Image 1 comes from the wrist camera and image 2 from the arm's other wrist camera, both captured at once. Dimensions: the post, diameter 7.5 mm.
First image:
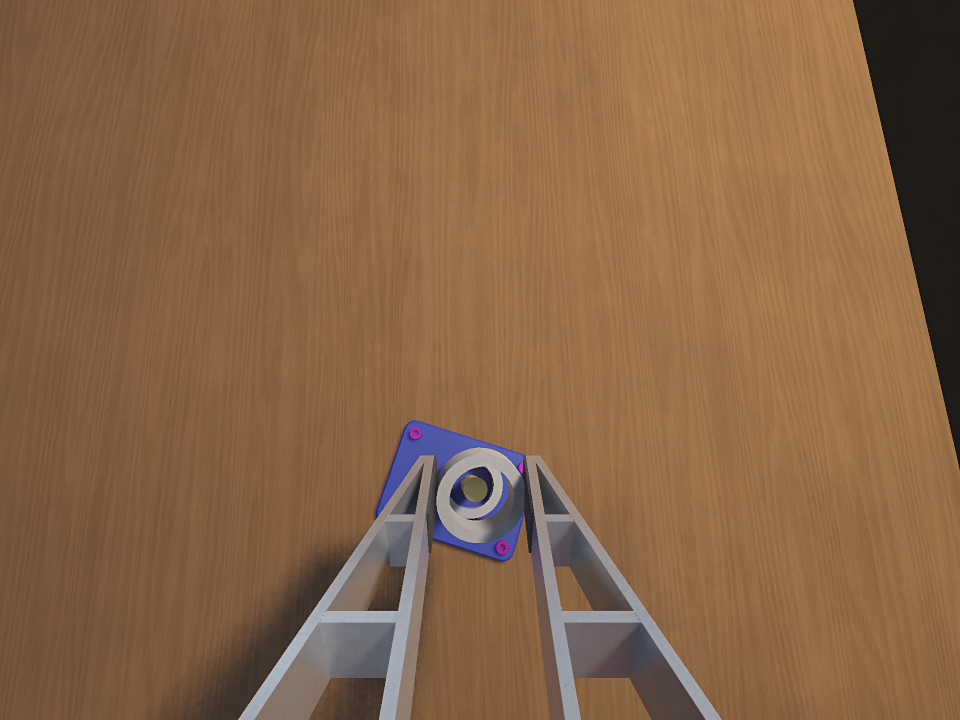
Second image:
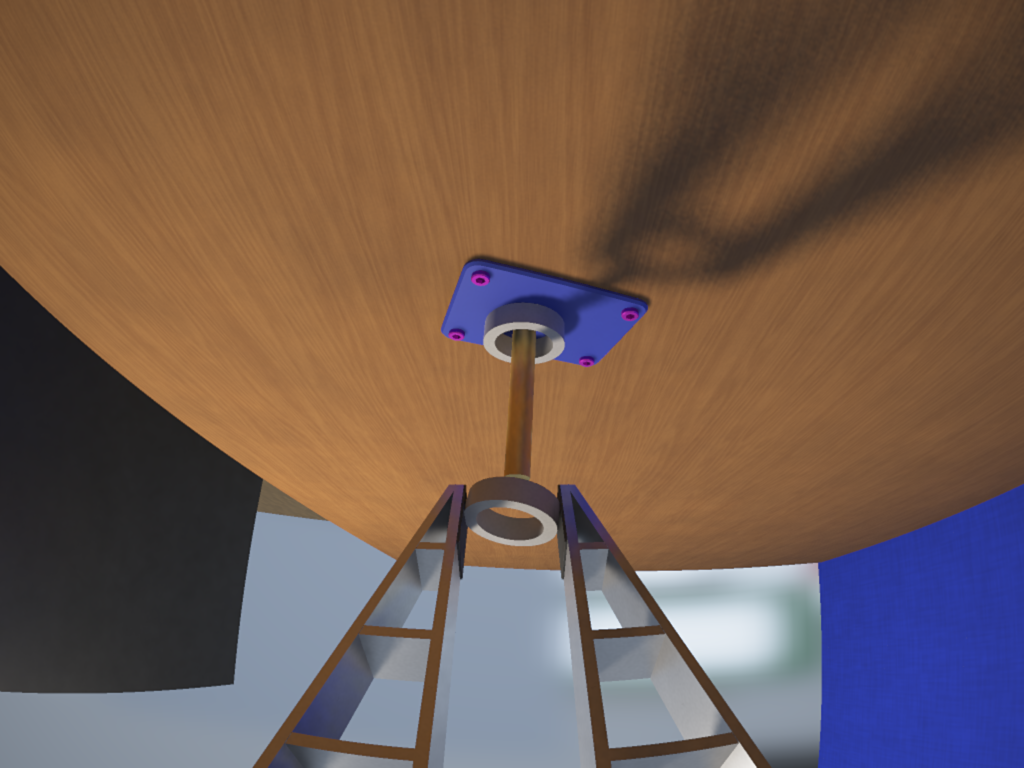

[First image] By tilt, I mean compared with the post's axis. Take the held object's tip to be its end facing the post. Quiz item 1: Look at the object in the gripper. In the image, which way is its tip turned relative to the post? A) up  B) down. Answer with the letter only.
A
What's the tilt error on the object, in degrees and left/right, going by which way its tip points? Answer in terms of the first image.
6° left
